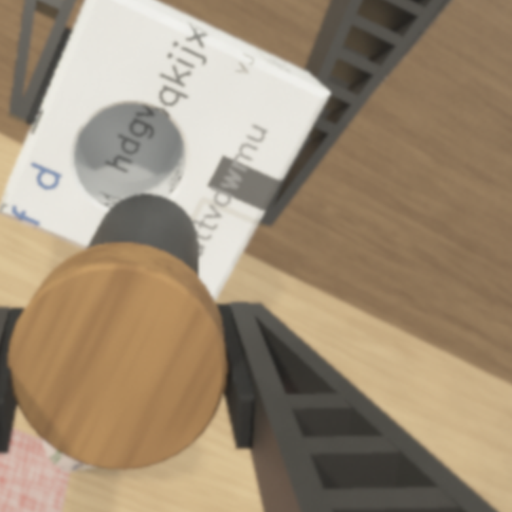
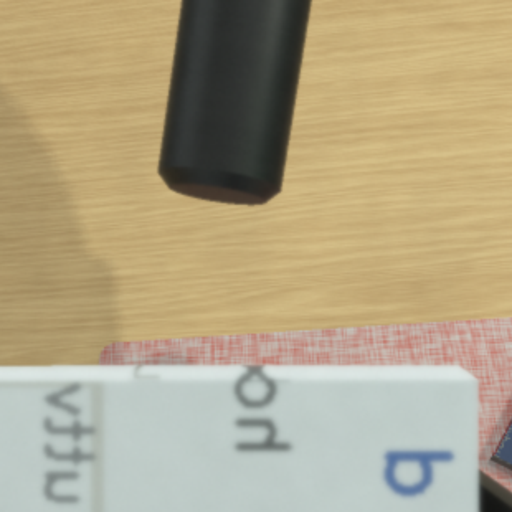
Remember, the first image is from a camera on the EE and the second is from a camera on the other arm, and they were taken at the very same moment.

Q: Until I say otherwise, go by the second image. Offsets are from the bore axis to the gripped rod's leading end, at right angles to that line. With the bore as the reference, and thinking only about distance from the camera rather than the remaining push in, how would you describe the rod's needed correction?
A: Closer to the camera
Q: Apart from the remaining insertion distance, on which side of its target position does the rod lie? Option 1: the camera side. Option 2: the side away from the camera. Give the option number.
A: 2
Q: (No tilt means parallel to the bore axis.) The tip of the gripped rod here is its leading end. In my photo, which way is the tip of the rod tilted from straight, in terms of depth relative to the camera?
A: Away from the camera
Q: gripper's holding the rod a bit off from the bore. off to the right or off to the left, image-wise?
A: to the left
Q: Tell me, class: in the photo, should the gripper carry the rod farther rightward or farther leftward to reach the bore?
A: It should carry it farther rightward.
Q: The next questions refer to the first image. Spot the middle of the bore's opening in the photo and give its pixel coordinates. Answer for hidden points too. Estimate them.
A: x=130, y=159
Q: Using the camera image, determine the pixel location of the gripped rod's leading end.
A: x=147, y=242
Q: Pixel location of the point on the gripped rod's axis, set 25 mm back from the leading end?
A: x=139, y=276
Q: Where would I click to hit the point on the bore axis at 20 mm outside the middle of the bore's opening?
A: x=132, y=189
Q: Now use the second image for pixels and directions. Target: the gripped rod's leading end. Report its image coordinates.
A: x=217, y=195
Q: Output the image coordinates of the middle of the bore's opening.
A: x=256, y=372
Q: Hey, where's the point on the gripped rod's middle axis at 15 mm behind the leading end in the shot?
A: x=232, y=95
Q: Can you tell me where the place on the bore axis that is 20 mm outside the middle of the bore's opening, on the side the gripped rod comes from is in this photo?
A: x=256, y=236
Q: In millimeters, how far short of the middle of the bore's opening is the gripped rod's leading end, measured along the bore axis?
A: 28 mm
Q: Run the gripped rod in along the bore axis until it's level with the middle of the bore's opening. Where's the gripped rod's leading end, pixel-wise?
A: x=217, y=373
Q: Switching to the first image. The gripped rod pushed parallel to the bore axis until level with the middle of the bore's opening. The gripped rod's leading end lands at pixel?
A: x=142, y=194
